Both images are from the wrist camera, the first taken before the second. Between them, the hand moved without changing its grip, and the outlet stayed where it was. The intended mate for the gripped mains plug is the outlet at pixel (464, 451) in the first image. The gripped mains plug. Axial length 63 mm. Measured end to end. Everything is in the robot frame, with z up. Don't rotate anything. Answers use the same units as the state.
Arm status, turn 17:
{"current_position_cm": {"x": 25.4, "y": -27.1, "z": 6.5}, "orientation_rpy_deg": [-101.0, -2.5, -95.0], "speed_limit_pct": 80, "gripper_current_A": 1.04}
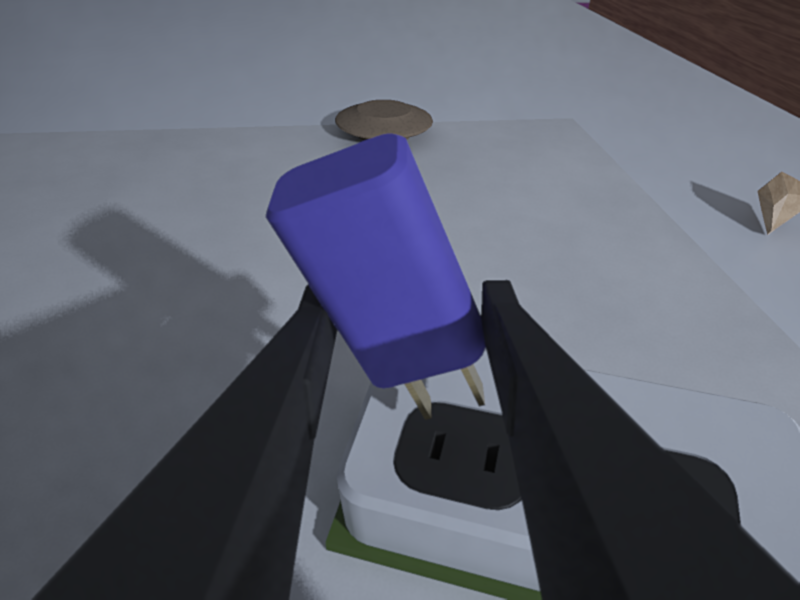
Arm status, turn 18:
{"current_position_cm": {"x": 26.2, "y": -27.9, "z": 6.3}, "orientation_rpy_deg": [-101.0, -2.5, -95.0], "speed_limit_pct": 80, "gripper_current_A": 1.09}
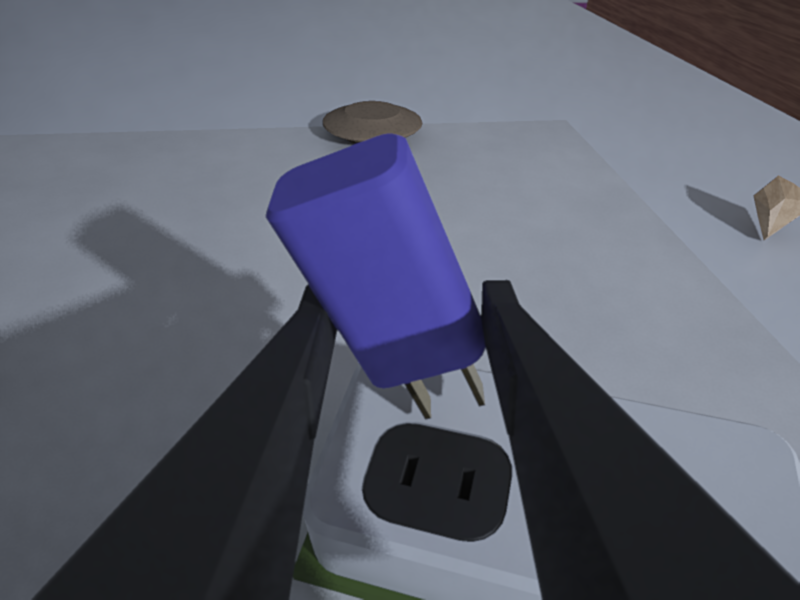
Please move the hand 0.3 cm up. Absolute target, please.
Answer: {"x": 26.2, "y": -27.9, "z": 6.6}
